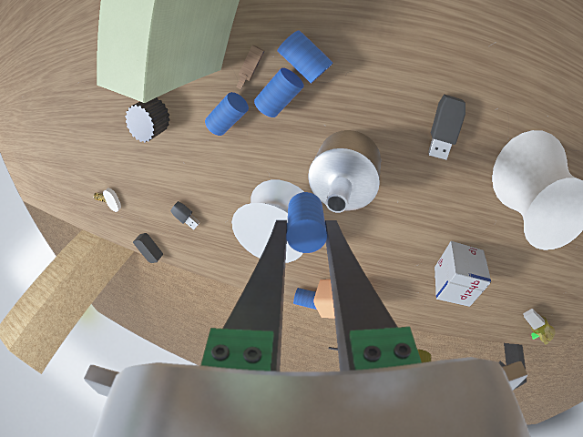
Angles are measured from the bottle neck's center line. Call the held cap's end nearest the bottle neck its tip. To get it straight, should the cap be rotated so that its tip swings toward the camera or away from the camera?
Toward the camera

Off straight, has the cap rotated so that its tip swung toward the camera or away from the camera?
Away from the camera

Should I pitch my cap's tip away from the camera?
No.

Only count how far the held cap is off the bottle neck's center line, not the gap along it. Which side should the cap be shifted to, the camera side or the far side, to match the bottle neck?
The camera side, 5 mm.

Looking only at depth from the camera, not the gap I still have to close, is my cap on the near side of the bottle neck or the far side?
It's on the far side.

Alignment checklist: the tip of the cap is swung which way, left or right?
left

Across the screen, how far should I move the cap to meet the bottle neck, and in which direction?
14 mm to the right

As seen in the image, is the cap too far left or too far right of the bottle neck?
Too far left
